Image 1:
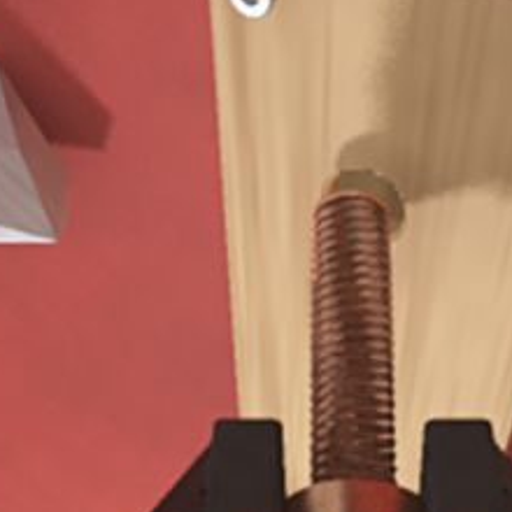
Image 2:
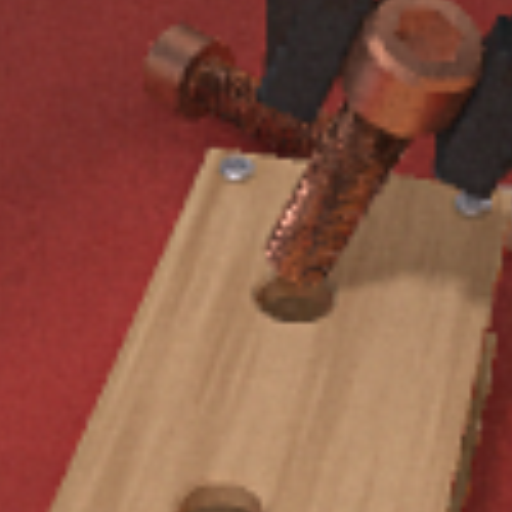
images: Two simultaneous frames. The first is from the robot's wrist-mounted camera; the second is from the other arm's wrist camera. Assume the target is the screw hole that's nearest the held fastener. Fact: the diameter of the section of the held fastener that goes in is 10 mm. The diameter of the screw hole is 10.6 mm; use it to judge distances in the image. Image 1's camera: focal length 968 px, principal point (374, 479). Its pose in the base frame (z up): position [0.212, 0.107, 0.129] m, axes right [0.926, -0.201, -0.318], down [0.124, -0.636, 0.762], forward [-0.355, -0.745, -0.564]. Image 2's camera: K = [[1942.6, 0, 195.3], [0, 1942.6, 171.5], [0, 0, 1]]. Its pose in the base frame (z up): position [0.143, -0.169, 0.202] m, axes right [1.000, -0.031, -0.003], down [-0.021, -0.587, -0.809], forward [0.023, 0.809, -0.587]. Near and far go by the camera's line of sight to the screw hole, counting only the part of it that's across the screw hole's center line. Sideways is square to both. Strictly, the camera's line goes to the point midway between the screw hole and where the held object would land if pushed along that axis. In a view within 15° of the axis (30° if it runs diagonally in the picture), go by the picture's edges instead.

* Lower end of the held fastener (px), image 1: (350, 213)
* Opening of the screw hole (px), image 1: (364, 207)
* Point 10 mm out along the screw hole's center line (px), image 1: (338, 256)
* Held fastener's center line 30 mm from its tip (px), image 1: (353, 431)
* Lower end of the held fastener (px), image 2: (297, 256)
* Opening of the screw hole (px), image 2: (295, 294)
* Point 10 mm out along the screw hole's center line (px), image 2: (297, 237)
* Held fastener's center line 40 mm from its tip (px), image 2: (402, 80)
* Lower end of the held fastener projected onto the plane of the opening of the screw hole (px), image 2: (296, 283)
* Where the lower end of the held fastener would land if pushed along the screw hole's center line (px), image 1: (363, 191)
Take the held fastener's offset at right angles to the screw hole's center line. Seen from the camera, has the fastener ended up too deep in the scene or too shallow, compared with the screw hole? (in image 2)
Too deep
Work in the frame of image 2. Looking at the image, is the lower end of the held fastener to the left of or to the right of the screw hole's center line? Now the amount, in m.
Right, 0.0002 m
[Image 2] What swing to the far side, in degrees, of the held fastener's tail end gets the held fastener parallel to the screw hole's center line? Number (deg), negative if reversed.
17.1
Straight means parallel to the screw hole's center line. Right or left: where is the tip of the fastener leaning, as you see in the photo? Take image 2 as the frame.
left
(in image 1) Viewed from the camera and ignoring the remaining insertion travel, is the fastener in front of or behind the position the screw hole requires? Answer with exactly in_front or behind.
in_front
